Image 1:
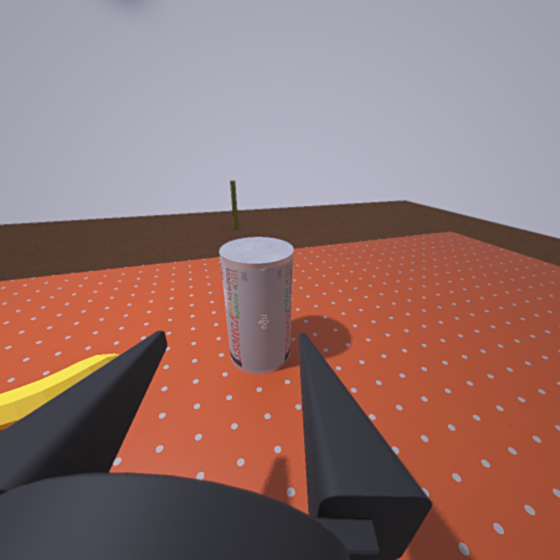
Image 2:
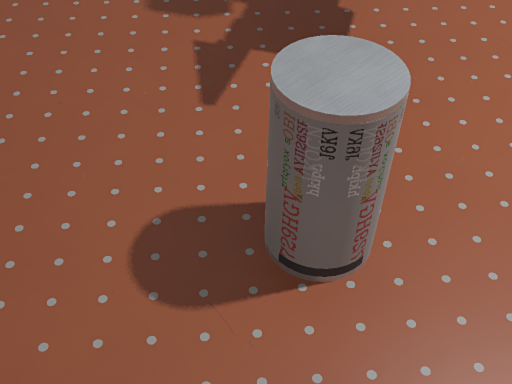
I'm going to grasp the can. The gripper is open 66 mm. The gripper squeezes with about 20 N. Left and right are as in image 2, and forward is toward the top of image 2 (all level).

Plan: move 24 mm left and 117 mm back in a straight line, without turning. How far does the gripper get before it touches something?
About 100 mm
